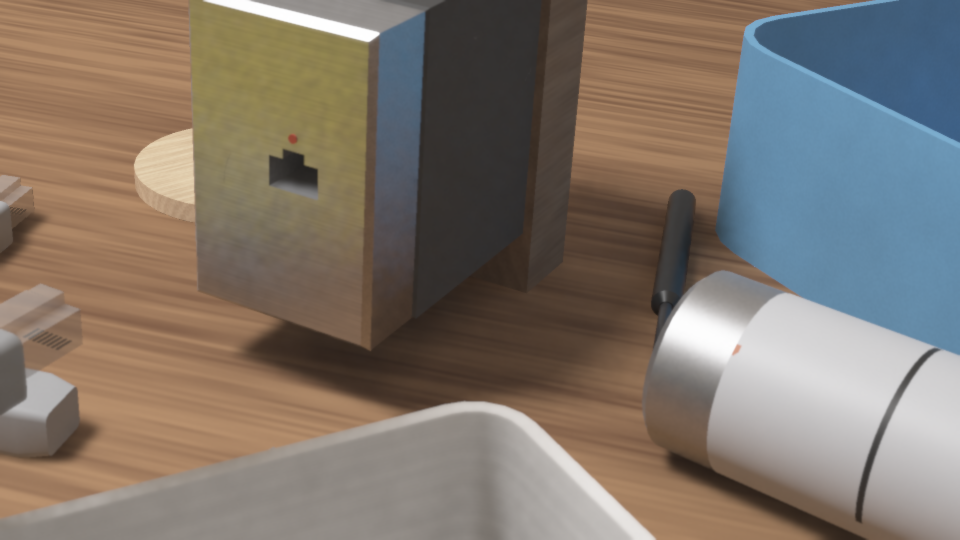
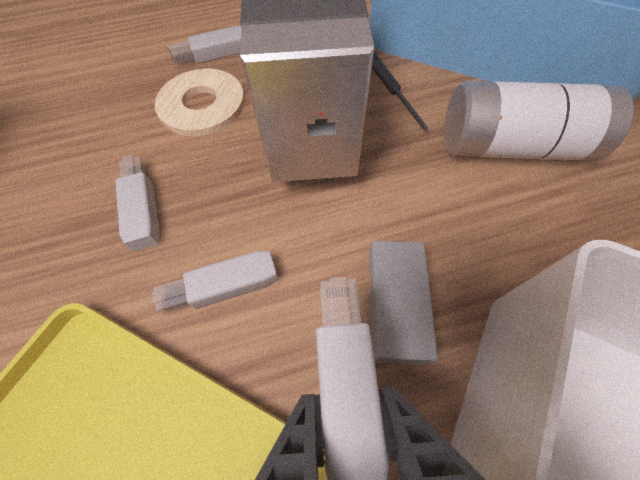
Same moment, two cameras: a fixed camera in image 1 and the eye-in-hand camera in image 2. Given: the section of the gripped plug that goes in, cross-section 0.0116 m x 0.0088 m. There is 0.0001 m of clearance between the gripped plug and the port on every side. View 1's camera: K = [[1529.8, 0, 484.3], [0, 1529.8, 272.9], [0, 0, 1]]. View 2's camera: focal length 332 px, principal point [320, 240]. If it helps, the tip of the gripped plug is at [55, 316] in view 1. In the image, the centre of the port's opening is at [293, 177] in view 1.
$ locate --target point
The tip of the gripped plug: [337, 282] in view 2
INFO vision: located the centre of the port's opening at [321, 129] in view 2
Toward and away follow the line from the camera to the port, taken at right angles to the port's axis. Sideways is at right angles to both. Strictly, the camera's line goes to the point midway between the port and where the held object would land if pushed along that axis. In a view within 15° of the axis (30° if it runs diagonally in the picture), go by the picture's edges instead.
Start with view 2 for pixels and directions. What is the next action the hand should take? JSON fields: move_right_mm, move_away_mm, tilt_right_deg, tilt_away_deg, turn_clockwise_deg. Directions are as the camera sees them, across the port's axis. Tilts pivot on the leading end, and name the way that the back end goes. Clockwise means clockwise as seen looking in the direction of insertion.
{"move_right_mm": 0.0, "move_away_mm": -0.1, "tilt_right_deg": 0, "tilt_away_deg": 0, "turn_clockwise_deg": 0}
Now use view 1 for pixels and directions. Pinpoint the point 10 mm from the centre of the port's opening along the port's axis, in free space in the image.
[263, 194]
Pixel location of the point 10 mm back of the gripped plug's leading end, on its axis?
[12, 341]
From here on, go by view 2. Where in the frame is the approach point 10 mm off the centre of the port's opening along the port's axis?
[323, 147]
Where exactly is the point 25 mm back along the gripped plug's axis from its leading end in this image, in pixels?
[345, 362]
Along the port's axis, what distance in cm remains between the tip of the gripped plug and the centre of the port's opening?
6.85 cm
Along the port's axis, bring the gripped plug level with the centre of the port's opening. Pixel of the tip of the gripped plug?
[321, 129]
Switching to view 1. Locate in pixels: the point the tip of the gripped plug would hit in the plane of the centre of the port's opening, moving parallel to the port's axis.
[293, 177]
